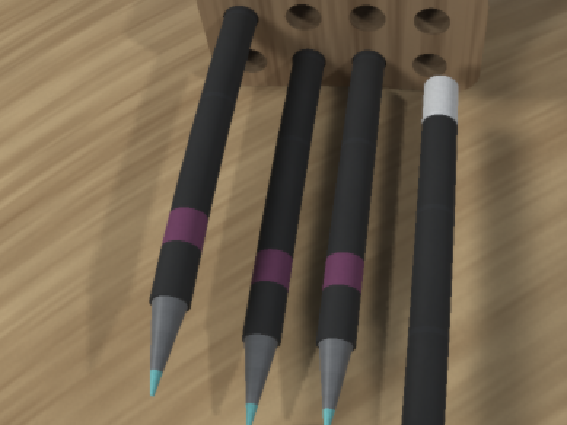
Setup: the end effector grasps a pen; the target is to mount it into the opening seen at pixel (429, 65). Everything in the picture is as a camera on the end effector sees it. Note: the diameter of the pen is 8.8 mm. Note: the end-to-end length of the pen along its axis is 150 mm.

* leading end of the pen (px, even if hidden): (441, 84)
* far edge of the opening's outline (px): (429, 77)
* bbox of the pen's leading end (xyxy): [428, 75, 454, 93]
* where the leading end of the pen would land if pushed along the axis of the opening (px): (442, 52)
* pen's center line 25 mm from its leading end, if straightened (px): (438, 155)
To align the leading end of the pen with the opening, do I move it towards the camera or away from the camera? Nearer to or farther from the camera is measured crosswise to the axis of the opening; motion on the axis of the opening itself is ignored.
away
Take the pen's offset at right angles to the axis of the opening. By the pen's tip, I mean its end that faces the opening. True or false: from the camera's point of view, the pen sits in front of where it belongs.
True
